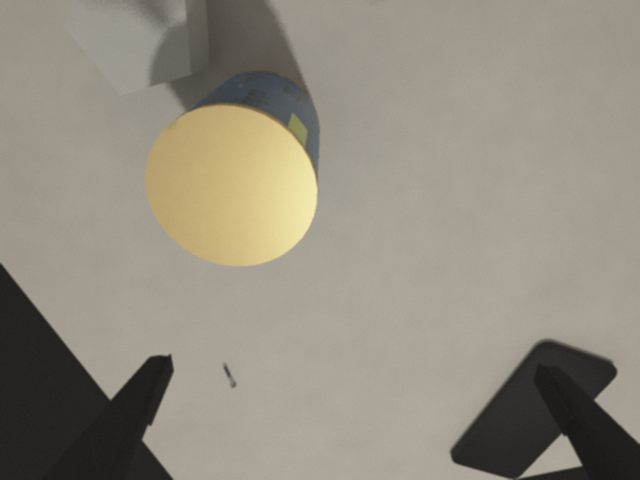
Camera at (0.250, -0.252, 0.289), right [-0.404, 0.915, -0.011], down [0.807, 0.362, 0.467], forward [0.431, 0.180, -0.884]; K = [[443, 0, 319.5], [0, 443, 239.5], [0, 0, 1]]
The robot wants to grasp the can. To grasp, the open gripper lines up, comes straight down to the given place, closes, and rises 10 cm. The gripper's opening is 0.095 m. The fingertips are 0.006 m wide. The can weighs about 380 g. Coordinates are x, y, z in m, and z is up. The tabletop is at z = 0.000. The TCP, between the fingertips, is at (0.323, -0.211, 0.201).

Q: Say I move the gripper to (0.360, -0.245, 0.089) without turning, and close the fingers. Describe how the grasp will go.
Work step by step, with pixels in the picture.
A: Open fingertips: (155, 232) and (342, 237)
Their height above the table: 0.089 m
Way in: clear.
The fingers overlap it by 0.021 m from their tips.
They meet a corner or a slope.
That's too steep for friction to hold.
Answer: It slips out as the fingers close.
